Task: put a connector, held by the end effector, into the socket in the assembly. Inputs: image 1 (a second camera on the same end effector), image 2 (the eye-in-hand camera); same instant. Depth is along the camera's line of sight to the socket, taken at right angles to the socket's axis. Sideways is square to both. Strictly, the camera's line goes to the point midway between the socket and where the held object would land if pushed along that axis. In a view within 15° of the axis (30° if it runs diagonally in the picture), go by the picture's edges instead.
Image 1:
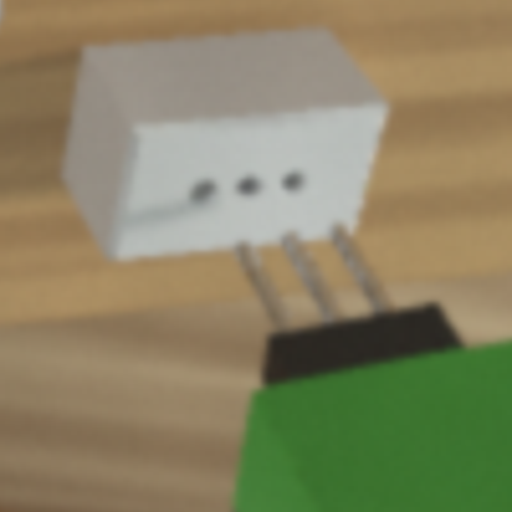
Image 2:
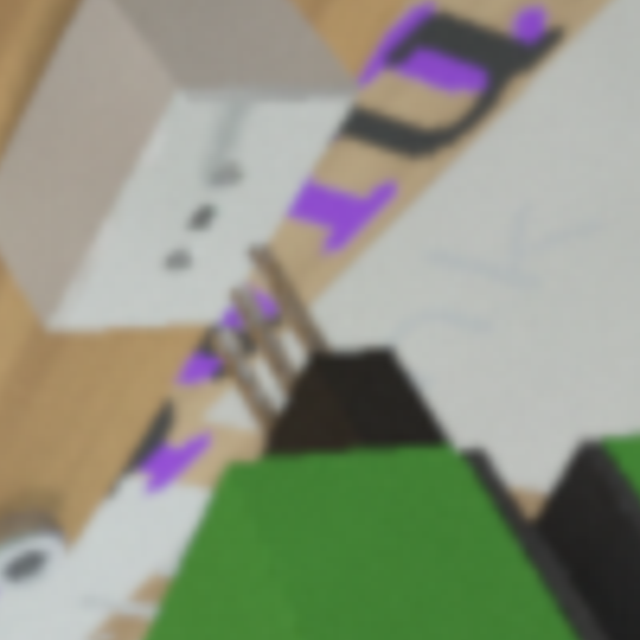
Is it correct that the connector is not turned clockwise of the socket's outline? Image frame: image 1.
Yes
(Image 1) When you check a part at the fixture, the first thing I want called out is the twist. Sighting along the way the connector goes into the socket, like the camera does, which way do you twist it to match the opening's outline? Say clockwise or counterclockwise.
clockwise
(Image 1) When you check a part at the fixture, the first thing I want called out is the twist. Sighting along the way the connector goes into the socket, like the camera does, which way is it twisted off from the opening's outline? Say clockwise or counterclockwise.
counterclockwise
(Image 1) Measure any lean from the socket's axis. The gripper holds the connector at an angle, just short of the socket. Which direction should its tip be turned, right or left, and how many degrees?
Left, 3 degrees
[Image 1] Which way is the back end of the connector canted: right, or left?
It's canted left.
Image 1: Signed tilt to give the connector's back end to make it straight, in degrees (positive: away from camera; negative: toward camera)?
-5°
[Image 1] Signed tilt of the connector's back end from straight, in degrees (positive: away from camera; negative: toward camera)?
+5°
